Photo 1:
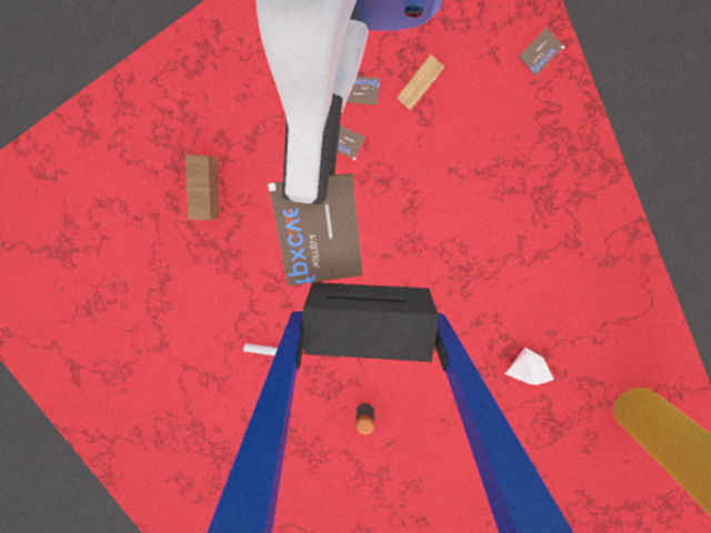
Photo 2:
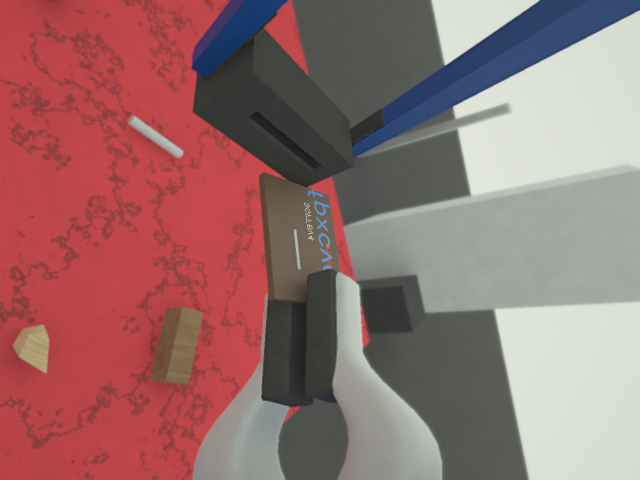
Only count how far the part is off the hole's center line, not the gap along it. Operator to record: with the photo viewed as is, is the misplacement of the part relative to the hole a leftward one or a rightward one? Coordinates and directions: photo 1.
Leftward

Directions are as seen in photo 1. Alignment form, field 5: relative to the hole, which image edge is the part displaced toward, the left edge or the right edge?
Left edge

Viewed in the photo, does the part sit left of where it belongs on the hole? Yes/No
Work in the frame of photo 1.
Yes

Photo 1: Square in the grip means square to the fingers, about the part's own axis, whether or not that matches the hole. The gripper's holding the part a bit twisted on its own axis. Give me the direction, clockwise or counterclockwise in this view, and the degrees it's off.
Counterclockwise, 13.7°

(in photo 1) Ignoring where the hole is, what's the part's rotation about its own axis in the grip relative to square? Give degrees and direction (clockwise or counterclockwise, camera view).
13.7° counterclockwise

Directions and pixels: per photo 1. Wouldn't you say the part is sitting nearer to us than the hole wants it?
No

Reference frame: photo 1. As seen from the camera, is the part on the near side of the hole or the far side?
far

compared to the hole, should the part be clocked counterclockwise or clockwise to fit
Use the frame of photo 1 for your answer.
clockwise

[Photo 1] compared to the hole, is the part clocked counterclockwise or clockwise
counterclockwise

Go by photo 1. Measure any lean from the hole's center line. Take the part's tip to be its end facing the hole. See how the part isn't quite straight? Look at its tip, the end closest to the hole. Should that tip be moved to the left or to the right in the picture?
Left
